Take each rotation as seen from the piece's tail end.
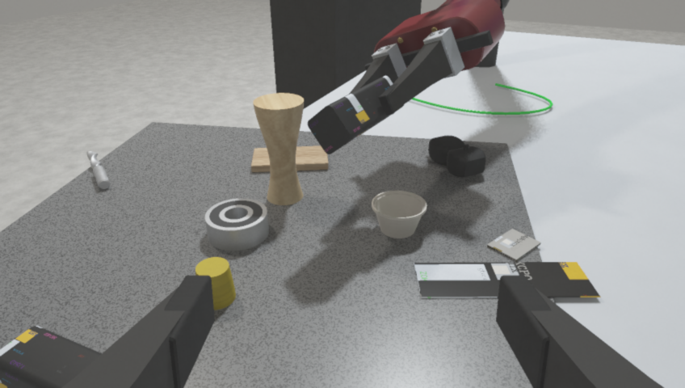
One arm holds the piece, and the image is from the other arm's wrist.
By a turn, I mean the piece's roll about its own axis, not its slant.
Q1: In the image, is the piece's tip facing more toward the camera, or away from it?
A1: Toward
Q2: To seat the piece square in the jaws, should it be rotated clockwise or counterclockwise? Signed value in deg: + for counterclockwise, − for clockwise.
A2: 20
